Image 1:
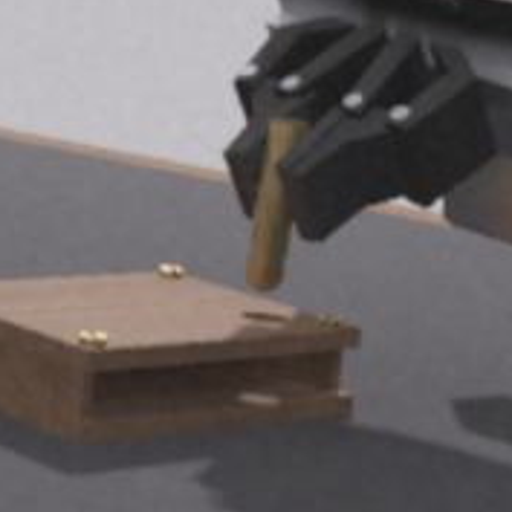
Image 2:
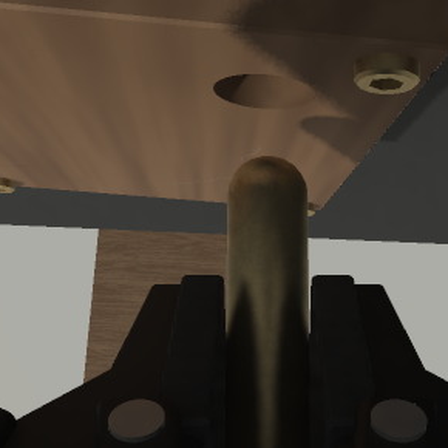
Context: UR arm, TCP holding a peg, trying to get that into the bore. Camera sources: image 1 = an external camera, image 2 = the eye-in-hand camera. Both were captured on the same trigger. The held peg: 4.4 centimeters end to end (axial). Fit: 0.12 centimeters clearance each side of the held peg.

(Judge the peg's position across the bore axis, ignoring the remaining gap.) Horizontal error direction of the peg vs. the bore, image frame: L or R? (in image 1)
L

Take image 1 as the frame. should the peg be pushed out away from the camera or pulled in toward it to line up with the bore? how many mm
pushed out away from the camera, 3 mm

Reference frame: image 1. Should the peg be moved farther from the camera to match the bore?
Yes

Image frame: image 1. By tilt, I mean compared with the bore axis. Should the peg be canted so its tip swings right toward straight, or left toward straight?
Right

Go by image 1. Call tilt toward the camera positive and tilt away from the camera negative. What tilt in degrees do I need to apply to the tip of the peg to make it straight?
+2°
